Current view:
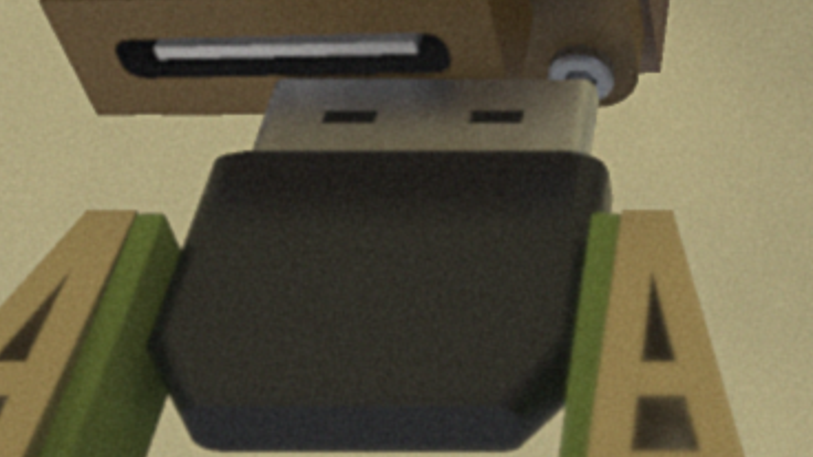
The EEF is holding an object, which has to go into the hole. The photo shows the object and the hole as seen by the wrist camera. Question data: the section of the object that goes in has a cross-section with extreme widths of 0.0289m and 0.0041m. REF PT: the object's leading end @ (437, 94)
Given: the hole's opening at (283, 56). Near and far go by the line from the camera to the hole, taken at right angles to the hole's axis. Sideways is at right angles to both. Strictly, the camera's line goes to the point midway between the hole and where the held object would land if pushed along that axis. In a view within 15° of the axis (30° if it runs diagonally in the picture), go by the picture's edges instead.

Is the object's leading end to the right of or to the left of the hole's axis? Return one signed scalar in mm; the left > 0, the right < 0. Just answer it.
-13.5
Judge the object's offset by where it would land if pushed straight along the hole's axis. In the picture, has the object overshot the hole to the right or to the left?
It has overshot to the right.
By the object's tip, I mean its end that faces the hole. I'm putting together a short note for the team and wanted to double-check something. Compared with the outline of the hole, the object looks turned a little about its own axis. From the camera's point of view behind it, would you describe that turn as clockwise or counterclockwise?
Clockwise
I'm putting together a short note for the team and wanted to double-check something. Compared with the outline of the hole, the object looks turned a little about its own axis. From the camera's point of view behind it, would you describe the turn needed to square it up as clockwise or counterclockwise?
Counterclockwise
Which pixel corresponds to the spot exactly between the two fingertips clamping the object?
(393, 253)
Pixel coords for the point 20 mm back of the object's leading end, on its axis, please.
(395, 263)
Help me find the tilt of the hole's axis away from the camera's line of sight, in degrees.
46°
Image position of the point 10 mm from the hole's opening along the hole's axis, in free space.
(254, 136)
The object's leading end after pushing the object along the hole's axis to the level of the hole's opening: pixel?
(438, 91)
